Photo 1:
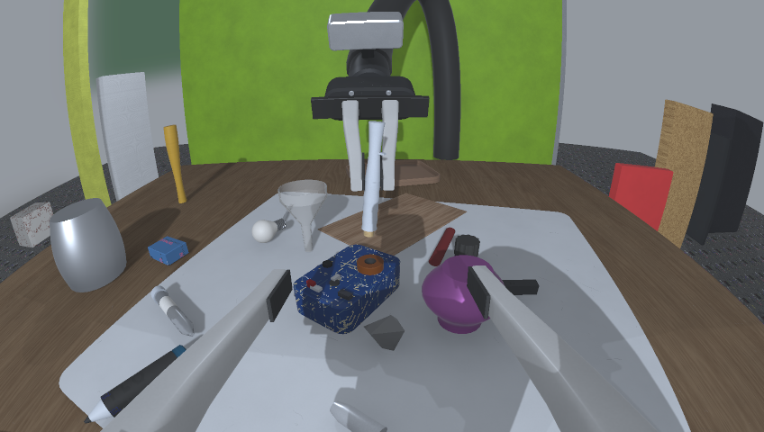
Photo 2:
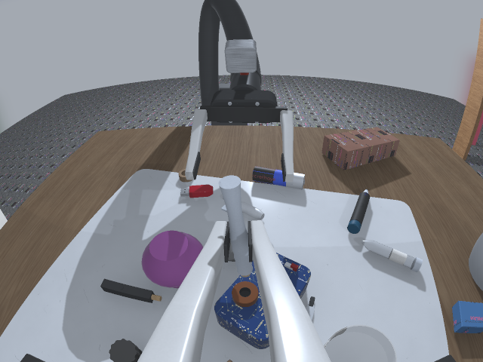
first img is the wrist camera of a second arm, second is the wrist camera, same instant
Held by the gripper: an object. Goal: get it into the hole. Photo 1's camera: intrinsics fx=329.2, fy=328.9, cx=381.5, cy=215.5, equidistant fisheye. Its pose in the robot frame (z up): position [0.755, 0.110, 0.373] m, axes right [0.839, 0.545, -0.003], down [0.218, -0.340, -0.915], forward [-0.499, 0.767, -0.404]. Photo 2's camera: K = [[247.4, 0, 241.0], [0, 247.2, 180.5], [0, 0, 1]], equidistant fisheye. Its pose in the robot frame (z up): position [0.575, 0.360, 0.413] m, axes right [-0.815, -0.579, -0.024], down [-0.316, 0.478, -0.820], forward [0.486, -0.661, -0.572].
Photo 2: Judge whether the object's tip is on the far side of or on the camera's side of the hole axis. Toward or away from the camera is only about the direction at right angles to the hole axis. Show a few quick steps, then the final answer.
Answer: Photo 2: tip at (245, 272), hole at (245, 292)
Photo 1: tip at (368, 234), hole at (370, 261)
Let g be the gap along the axis, d the offset away from photo 2's camera, and s the offset to the right in photo 2
s ≈ 0.6 mm
In photo 2 it looks 13.7 mm out along the axis: 0.49 g + 0.87 d = 13.7
In photo 1 it looks 18.7 mm out along the axis: 0.85 g - 0.52 d = 18.7
Solving: g = 23.5 mm, d = 2.5 mm
Answer: far side

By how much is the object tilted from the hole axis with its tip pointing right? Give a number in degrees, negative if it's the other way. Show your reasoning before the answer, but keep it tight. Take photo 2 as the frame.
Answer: Tip at (245, 272)
50 mm back along its center line: (236, 224)
If it were straight, that would be at (244, 222)
The difference has a component of 7.4 px left
At about 1.81 px/mm, that's 7.4 / 1.81 = 4.1 mm
Its rear end leans asin(4.1 / 50) = 5° that way, so its tip points right
Answer: 5
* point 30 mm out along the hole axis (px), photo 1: (369, 225)
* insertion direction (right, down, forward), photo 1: [0.00, 0.91, 0.40]
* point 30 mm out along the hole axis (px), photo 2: (244, 270)
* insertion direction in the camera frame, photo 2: [0.02, 0.82, 0.57]
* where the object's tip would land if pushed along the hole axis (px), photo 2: (245, 289)
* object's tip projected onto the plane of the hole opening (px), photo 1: (369, 262)

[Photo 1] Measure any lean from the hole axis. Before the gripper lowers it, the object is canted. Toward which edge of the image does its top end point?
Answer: Right
